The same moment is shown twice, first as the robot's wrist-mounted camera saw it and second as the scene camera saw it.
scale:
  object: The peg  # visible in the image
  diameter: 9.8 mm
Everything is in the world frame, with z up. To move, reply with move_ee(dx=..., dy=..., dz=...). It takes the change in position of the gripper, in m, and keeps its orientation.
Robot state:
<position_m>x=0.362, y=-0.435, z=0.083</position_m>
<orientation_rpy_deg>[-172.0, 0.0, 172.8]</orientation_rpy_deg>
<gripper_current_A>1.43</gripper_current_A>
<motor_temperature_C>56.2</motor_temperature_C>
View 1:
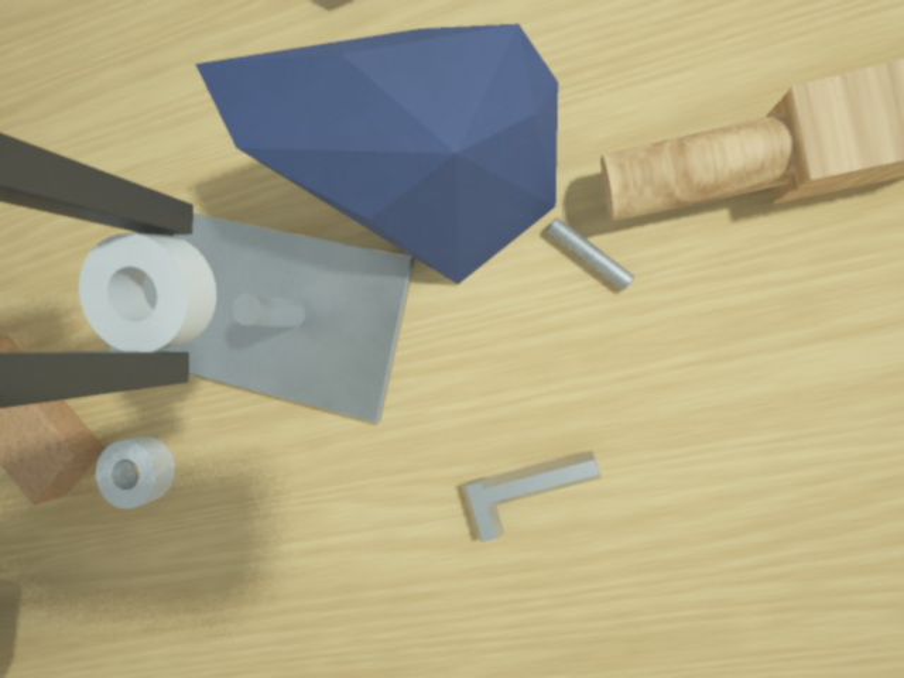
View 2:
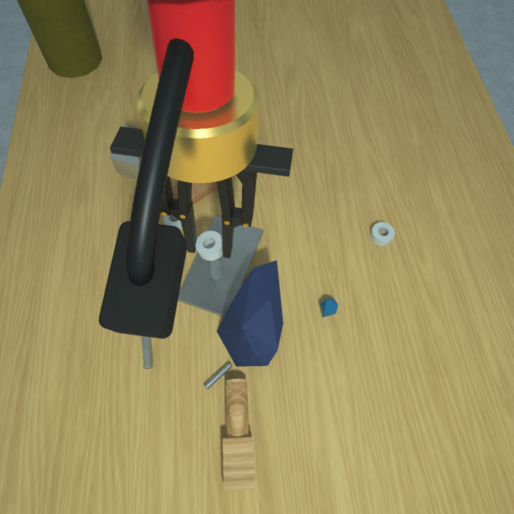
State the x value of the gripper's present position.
0.362
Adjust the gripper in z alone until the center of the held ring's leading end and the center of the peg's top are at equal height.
move_ee(dx=0.000, dy=0.000, dz=-0.045)
